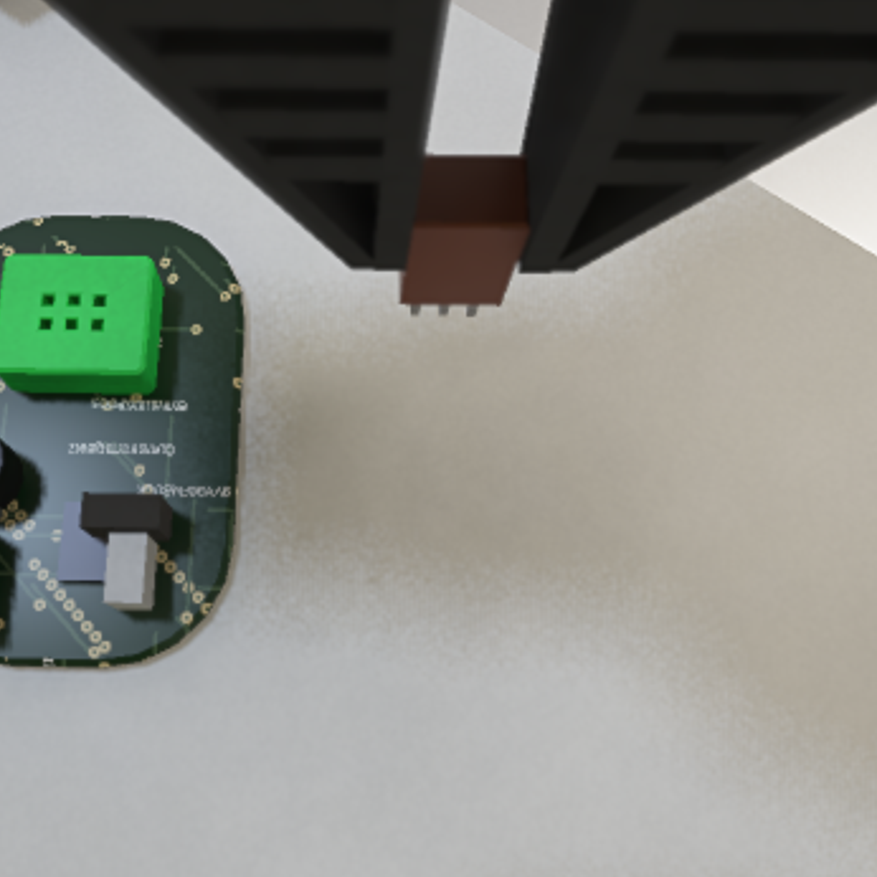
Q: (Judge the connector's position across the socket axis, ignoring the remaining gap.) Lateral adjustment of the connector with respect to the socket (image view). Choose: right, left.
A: Left

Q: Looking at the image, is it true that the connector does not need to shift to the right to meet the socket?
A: Yes

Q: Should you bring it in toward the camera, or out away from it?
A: Out away from it

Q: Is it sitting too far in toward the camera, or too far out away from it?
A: Too far in toward the camera
